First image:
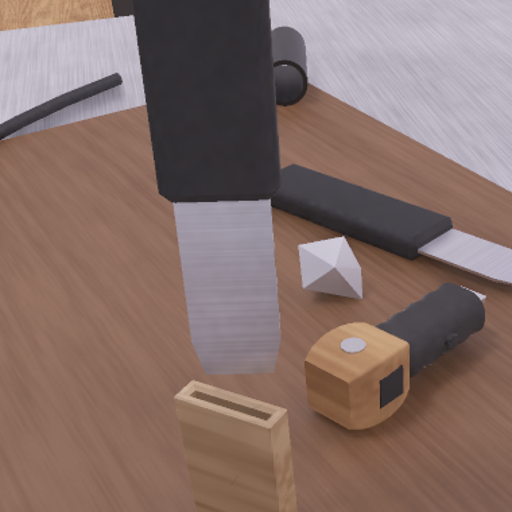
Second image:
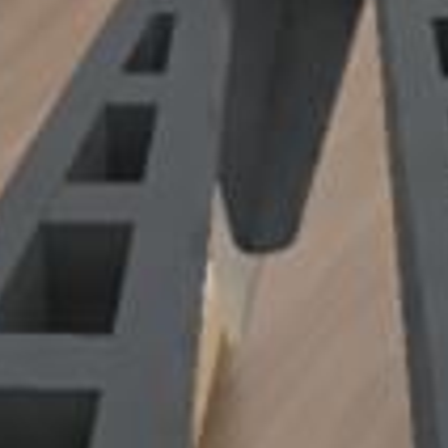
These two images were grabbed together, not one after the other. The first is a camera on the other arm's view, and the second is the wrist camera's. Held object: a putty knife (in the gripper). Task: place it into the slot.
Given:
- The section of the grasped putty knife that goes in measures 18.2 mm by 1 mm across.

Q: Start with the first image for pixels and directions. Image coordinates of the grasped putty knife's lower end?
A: (239, 373)
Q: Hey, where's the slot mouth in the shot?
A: (229, 402)
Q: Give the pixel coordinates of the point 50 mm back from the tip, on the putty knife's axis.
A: (214, 132)
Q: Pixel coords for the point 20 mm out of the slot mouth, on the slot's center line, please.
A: (217, 319)
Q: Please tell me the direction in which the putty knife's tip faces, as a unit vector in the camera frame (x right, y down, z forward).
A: [0.04, 0.84, 0.54]
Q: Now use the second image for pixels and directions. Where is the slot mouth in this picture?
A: (183, 302)
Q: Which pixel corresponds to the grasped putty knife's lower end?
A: (218, 297)
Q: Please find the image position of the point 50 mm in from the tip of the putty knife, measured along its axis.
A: (255, 124)
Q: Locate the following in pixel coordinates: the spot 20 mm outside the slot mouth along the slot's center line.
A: (179, 244)
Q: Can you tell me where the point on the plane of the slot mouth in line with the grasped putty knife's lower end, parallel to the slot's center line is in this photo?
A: (218, 307)
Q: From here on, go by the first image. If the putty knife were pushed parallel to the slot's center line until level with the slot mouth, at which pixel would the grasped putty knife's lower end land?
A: (241, 387)
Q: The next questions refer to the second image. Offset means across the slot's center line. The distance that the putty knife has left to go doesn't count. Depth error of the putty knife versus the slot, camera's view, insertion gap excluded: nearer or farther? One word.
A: nearer
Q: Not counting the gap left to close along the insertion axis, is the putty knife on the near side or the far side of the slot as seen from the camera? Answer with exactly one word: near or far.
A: near
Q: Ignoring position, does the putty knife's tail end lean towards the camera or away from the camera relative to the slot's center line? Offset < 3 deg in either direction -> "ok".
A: ok
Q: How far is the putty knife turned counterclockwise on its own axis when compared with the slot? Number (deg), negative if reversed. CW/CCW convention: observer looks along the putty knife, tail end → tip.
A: +29
